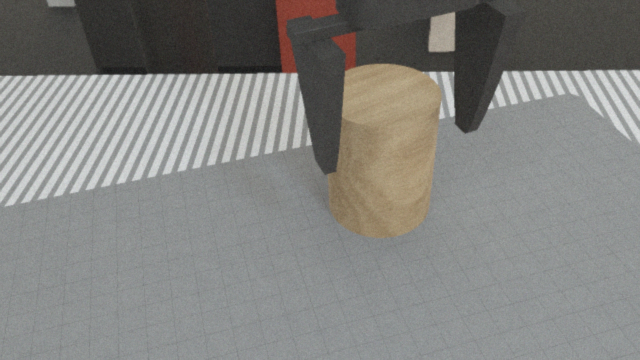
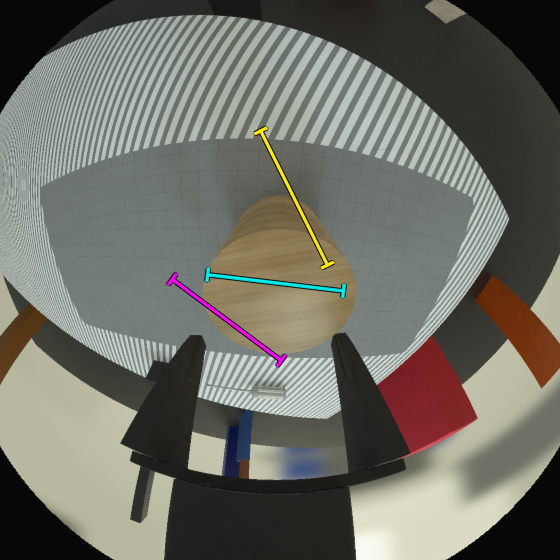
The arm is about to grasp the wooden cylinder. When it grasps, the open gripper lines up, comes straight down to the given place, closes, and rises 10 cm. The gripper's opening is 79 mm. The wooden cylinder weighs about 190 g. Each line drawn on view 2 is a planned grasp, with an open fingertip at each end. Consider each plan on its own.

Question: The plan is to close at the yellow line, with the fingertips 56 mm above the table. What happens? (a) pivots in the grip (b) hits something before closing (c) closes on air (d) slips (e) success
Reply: b

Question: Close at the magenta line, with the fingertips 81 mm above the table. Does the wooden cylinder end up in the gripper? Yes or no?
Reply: No
